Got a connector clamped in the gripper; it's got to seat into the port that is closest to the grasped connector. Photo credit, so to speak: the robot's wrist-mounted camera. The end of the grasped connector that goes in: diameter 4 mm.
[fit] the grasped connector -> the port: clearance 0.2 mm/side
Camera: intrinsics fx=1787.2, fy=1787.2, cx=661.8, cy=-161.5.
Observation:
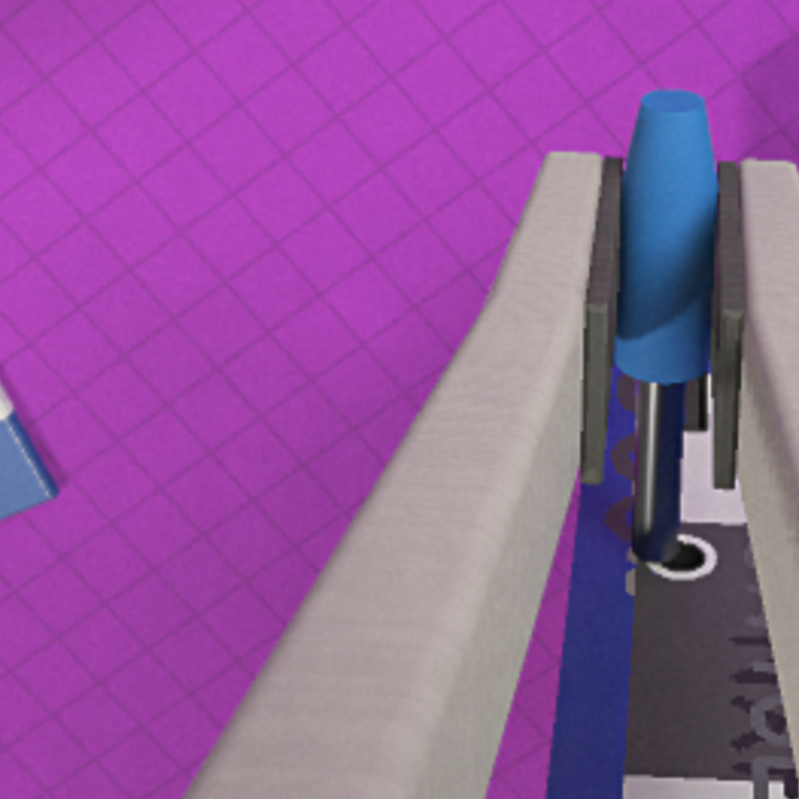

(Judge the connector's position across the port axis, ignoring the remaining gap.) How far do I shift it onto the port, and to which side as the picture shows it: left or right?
2.2 mm to the right

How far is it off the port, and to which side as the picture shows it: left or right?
2.2 mm to the left
